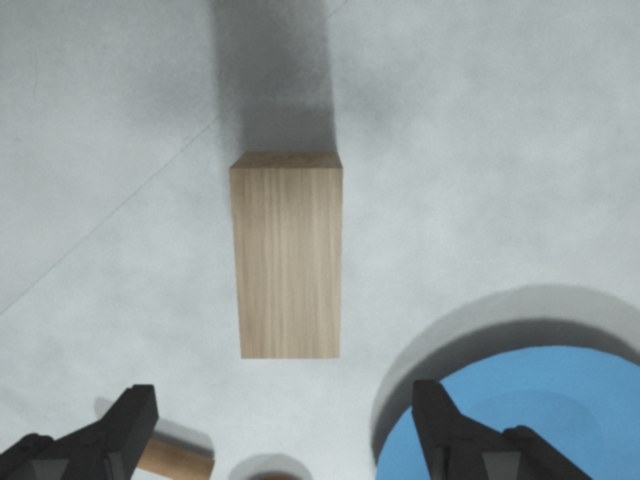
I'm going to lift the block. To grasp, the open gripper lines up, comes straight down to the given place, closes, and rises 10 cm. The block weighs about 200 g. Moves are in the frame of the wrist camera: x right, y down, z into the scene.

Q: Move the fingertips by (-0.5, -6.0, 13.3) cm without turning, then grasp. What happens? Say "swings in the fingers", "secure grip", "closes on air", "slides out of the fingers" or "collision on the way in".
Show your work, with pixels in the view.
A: Open fingertips: (228, 221) and (357, 219)
Their height above the table: 1.7 cm
Way in: clear.
The fingers overlap it by 4.0 cm from their tips.
Width at the pads: 5.4 cm
Once gripped, the pads press on it head-on.
Weight: about 200 g
Center of mass: (291, 251), 1.5 cm horizontally from the middle of where it's gripped
The pads can hold that.
Answer: secure grip
